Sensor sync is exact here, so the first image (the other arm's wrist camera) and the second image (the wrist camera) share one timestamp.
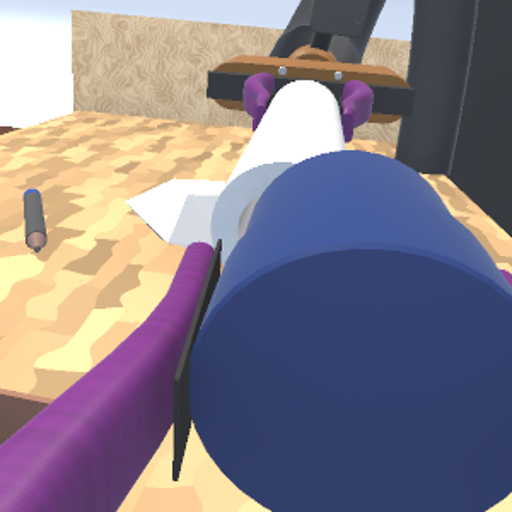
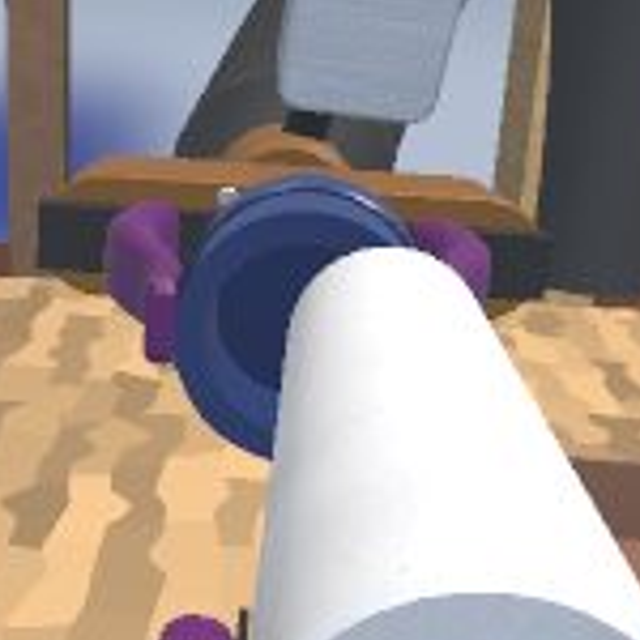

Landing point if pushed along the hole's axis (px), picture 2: (384, 342)
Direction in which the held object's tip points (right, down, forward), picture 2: [0.08, -0.32, 0.94]
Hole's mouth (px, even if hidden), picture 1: (347, 248)
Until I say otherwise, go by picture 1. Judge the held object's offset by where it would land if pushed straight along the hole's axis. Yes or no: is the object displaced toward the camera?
Yes
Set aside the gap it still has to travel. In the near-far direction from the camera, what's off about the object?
It's too near the camera.
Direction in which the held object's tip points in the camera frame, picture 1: [-0.12, 0.33, -0.94]
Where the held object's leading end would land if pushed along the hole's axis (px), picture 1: (282, 237)
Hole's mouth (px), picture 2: (301, 341)
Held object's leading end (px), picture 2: (385, 345)
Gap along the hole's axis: 2 mm
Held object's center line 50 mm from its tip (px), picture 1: (295, 166)
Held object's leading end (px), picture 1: (283, 233)
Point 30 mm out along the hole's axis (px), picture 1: (342, 199)
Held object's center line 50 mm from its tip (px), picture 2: (402, 434)
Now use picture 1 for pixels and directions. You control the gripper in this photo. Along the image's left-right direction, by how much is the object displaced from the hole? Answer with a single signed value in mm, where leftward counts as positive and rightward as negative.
+14 mm
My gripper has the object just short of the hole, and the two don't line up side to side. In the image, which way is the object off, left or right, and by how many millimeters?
Left, 14 mm
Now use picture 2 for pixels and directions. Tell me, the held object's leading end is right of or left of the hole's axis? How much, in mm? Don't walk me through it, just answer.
Right, 14 mm
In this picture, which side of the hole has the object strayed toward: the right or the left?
It has strayed toward the right.
